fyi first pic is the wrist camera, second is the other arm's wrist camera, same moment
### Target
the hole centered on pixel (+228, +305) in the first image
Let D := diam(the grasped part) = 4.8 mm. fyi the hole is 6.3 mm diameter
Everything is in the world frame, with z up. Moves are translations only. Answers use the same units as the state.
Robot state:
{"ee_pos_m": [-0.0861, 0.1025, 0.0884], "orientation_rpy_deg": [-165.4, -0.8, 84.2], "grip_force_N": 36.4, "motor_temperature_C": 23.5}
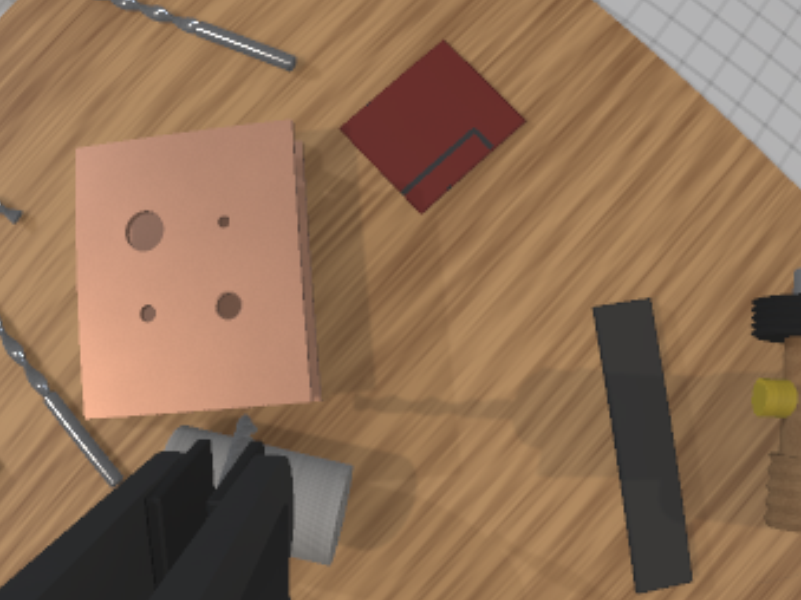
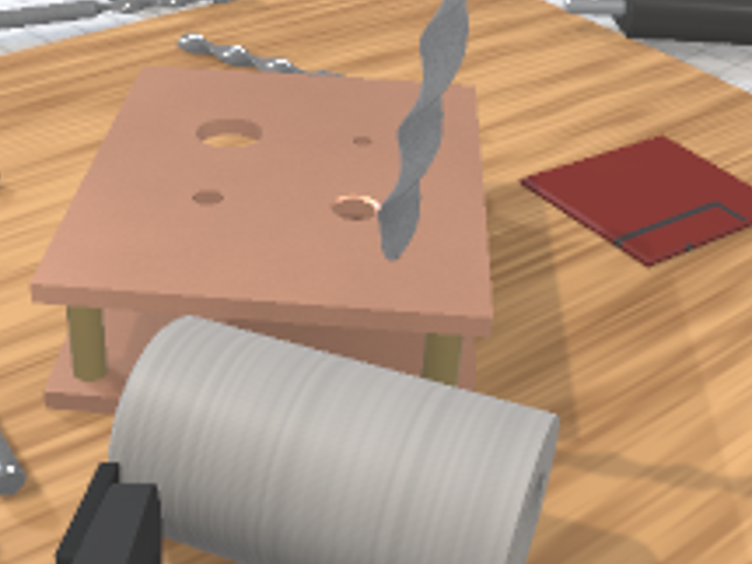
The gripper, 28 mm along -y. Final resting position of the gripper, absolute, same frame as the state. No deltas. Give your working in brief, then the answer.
Now at [-0.0861, 0.1025, 0.0884]
Move by [0.0000, -0.0280, 0.0000]
x: -0.0861 + 0.0000 = -0.0861
y: 0.1025 - 0.0280 = 0.0745
z: 0.0884 + 0.0000 = 0.0884
So: [-0.0861, 0.0745, 0.0884]
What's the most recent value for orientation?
[-165.4, -0.8, 84.2]
